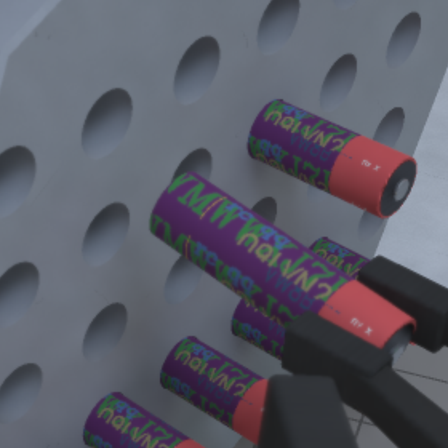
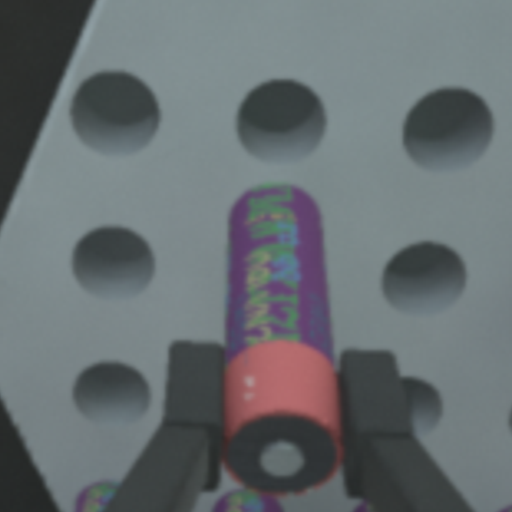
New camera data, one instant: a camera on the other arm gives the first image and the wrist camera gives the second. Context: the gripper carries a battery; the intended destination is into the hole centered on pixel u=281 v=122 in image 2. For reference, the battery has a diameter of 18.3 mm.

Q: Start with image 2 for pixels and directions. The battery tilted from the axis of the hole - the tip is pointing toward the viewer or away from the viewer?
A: Toward

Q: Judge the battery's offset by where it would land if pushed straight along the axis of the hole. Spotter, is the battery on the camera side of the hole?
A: No

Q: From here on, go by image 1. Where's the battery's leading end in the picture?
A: (173, 203)

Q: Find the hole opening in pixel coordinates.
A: (107, 123)

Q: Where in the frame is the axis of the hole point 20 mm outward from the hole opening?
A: (168, 154)

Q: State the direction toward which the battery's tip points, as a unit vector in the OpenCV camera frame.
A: [-0.68, -0.56, 0.47]

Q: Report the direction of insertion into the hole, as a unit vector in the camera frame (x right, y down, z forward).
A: [-0.69, -0.45, 0.57]

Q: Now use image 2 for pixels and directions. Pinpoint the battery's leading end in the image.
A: (274, 222)

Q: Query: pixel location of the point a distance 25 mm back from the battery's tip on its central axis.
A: (277, 297)

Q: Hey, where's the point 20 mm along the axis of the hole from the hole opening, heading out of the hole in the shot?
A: (285, 156)

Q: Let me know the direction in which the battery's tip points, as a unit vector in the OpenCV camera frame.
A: [0.05, -0.60, 0.79]

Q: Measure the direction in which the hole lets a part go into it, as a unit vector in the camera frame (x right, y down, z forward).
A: [0.03, -0.48, 0.88]

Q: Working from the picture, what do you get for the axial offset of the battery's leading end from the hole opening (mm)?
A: 23

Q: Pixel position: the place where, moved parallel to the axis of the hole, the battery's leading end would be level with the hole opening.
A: (270, 178)

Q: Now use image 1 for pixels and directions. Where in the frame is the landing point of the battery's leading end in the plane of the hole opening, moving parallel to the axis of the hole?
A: (103, 166)
